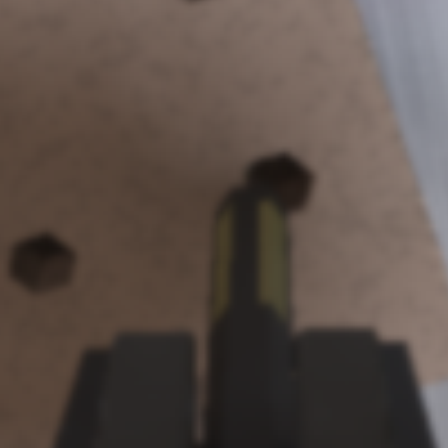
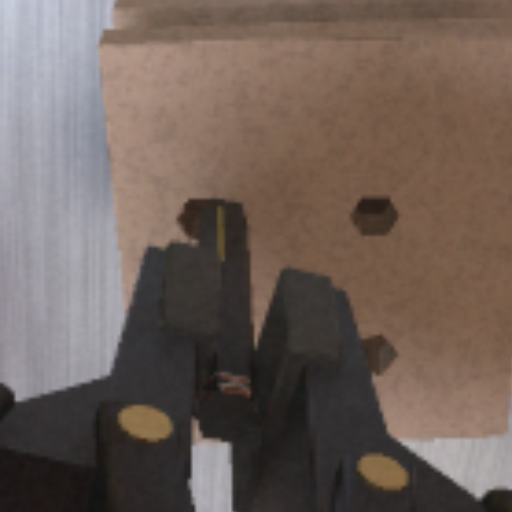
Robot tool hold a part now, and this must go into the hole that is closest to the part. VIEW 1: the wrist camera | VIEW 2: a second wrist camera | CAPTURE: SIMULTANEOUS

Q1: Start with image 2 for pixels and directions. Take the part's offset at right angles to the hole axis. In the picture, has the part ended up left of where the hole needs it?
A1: No
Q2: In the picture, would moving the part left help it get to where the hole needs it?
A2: Yes
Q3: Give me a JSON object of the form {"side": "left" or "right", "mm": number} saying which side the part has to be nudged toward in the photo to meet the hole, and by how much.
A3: {"side": "left", "mm": 3}
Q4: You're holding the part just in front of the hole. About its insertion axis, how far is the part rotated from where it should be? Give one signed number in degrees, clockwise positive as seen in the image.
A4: +18°
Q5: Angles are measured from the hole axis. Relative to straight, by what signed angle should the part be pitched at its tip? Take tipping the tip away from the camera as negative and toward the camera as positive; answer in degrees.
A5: +3°
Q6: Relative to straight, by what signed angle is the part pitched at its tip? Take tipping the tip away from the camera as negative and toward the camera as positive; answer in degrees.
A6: -3°
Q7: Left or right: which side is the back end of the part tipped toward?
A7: Right
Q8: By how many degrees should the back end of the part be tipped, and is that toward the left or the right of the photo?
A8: 2°, toward the left.
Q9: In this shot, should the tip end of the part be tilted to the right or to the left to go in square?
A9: It should be tilted to the right.
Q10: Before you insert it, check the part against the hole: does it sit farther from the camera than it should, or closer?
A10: Closer
